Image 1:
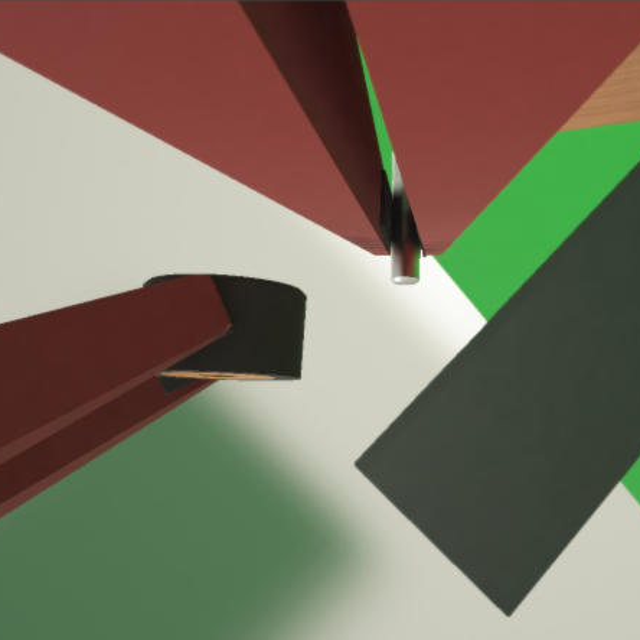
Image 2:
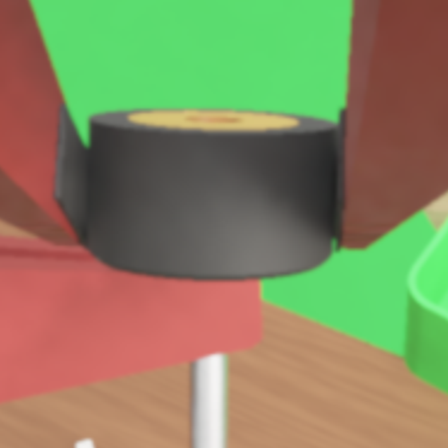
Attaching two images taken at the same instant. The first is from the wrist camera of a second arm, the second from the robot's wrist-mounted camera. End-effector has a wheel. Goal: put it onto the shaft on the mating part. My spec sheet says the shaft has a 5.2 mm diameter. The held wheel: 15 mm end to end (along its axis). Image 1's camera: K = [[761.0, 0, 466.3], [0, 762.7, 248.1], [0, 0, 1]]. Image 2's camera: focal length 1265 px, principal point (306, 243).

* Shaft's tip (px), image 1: (405, 283)
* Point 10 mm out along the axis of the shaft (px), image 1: (403, 341)
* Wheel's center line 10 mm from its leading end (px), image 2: (212, 165)
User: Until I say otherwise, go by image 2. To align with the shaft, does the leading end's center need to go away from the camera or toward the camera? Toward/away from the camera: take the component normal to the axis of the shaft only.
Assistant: Away
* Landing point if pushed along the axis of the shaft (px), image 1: (227, 282)
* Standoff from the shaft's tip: 1 mm
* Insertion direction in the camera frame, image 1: [0.00, -0.97, 0.24]
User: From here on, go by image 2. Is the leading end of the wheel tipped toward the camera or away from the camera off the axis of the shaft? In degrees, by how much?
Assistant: 1° away
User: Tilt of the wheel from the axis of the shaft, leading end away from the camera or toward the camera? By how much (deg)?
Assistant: 1° away
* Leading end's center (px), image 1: (227, 287)
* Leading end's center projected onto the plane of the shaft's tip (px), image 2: (210, 263)
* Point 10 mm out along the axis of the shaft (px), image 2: (208, 146)
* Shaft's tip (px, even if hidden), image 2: (208, 221)
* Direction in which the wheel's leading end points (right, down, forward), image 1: [0.02, -0.97, 0.22]
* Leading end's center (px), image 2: (210, 256)
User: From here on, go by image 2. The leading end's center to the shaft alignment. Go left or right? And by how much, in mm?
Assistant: 0 mm
